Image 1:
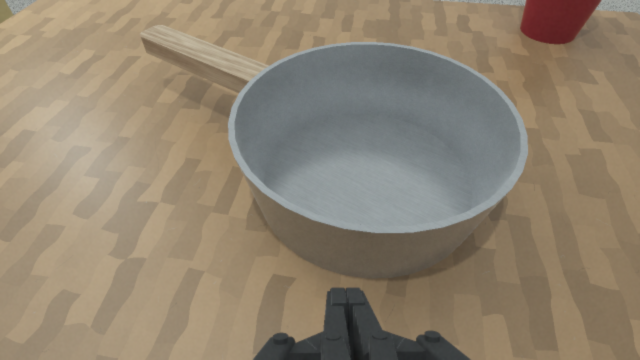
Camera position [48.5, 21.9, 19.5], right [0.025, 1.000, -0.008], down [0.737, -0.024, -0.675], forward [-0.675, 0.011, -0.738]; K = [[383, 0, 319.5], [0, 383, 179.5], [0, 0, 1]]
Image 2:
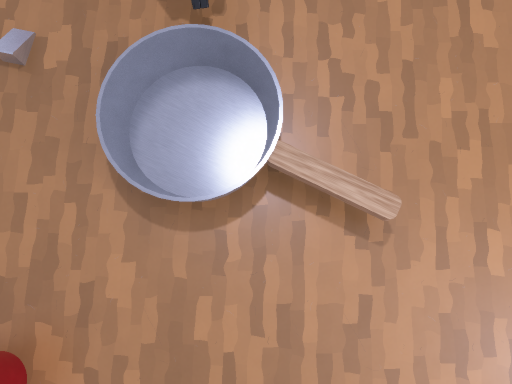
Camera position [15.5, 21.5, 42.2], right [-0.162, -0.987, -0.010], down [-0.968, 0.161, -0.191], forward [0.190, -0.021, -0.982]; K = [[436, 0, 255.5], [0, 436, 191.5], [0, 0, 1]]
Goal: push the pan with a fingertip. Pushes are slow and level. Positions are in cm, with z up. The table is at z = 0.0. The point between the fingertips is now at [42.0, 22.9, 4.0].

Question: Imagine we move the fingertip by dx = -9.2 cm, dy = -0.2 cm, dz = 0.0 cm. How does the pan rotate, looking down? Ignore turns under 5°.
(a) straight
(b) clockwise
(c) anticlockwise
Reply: b

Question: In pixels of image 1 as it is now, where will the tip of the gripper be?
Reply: [331, 161]

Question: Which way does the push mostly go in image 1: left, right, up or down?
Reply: up

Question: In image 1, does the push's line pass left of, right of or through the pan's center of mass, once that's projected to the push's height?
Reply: Left of it

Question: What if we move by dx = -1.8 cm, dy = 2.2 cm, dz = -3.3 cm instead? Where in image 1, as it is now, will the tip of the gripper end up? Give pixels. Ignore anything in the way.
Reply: [382, 309]

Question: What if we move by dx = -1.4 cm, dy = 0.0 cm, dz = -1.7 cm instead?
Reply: [342, 304]

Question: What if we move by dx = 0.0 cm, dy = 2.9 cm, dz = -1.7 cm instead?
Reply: [407, 332]
